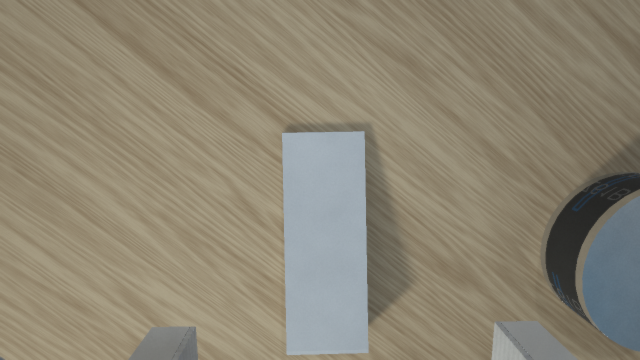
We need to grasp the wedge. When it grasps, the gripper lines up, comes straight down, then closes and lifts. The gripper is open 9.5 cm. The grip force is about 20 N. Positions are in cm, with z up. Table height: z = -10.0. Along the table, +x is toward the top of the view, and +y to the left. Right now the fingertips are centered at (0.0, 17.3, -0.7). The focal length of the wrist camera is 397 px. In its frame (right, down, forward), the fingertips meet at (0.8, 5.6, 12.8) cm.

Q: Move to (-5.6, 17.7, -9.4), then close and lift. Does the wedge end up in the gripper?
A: Yes

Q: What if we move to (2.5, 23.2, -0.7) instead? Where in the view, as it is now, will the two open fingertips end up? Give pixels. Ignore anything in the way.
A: (2, 281) and (311, 277)

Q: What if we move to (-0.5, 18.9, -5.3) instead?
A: (191, 300) and (408, 297)
